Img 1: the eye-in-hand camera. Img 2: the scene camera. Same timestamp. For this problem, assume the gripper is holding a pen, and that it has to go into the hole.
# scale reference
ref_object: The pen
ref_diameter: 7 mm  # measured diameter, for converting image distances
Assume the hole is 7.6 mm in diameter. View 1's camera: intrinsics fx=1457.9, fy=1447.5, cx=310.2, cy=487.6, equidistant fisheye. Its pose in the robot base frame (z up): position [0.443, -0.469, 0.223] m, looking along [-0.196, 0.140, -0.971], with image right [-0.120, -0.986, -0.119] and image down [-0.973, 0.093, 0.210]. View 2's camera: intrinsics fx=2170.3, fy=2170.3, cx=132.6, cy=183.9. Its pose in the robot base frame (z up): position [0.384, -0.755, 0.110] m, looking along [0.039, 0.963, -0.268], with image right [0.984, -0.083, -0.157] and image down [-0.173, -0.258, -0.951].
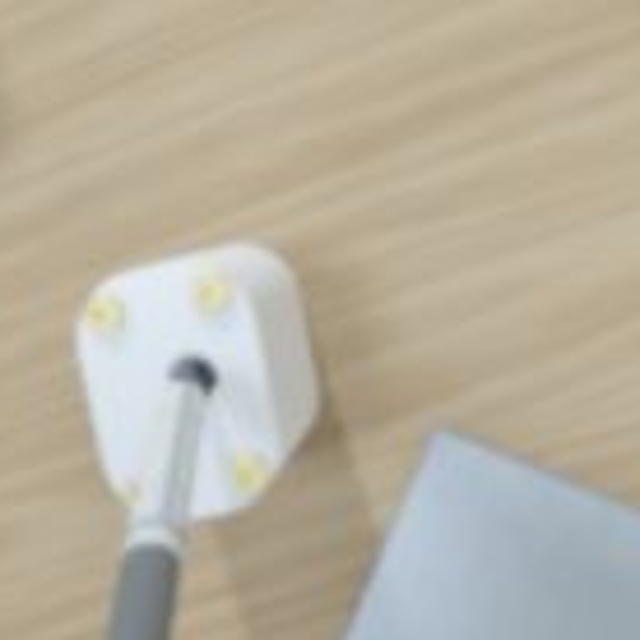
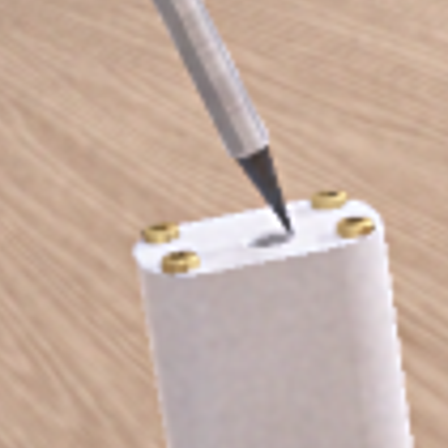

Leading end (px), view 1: x=190, y=357
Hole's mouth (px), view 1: x=192, y=380
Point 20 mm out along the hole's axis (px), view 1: x=164, y=400
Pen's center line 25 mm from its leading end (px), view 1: x=176, y=429
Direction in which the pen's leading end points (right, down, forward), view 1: [0.00, -0.48, 0.88]
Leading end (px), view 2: x=291, y=233
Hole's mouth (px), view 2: x=269, y=238
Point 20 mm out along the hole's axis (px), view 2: x=251, y=119
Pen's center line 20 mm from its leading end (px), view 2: x=240, y=128
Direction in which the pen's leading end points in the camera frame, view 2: [0.43, 0.84, 0.34]
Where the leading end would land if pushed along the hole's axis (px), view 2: x=291, y=234
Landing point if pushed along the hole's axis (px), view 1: x=190, y=357
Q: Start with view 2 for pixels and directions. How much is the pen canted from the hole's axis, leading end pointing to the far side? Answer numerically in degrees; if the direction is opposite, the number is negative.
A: 7
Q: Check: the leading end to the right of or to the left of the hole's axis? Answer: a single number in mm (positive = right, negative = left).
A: 4
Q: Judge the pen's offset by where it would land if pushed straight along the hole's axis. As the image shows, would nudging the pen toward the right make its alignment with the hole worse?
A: Yes
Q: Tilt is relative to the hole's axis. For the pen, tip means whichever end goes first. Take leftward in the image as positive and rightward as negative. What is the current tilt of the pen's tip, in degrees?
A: -16°
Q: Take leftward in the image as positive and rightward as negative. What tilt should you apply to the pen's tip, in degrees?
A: 16°
